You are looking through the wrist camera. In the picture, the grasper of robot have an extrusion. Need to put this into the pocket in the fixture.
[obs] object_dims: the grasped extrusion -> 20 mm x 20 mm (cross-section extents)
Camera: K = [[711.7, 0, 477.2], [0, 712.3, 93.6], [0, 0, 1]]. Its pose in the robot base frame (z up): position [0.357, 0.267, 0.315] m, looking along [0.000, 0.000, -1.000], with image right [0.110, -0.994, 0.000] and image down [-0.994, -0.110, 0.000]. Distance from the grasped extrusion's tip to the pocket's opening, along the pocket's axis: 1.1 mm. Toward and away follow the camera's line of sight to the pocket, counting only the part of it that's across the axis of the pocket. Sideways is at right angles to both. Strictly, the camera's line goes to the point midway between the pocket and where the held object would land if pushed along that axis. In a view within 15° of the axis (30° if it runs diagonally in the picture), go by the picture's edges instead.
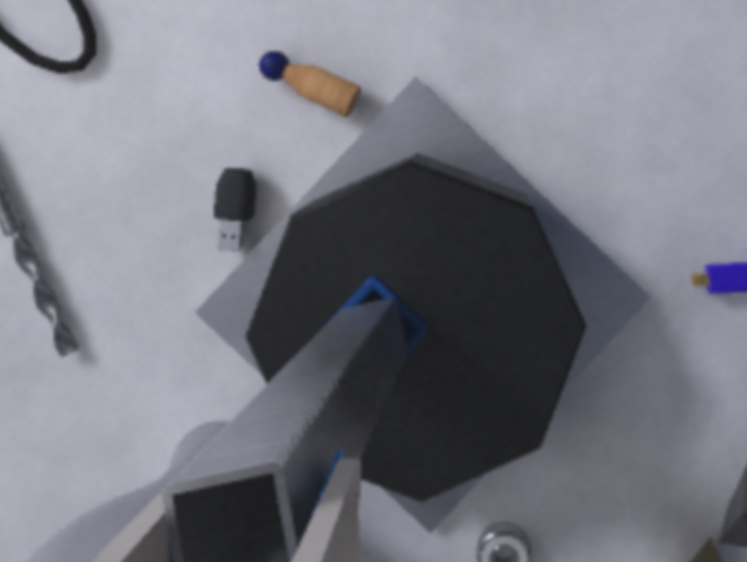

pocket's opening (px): [374, 331]

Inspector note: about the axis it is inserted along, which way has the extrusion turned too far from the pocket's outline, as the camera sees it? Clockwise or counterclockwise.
clockwise

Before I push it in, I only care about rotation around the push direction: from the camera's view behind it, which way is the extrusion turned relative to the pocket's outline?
Clockwise

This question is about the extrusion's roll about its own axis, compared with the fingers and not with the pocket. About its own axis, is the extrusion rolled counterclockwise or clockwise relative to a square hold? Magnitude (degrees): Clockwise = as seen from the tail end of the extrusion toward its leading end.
counterclockwise, 12.4°

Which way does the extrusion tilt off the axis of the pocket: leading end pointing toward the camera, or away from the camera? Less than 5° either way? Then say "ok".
ok

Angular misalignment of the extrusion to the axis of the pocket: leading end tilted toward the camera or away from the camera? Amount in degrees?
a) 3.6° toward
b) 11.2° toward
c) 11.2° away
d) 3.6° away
d

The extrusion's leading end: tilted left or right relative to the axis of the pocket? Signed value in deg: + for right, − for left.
3.4
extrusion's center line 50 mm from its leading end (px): [341, 379]
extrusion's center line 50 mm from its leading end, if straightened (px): [346, 394]

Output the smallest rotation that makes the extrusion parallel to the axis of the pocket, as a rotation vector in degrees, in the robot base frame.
[2, -4, 0]

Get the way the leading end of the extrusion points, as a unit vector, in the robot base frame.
[-0.08, -0.04, -1.00]

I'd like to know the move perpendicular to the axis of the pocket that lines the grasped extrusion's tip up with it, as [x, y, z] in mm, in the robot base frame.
[-0.1, -0.1, 0.0]

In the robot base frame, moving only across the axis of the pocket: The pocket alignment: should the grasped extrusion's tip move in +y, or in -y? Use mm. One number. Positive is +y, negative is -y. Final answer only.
-0.1
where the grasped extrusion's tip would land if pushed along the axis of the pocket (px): [374, 331]
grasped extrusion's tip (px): [373, 332]
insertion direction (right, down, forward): [0.00, 0.00, 1.00]
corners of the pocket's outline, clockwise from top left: [373, 289], [416, 330], [375, 373], [332, 333]
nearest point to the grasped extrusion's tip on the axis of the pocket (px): [374, 332]
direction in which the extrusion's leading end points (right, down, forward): [0.03, 0.08, 1.00]

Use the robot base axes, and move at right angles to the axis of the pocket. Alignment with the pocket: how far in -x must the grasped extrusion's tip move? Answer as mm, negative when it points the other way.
0.1
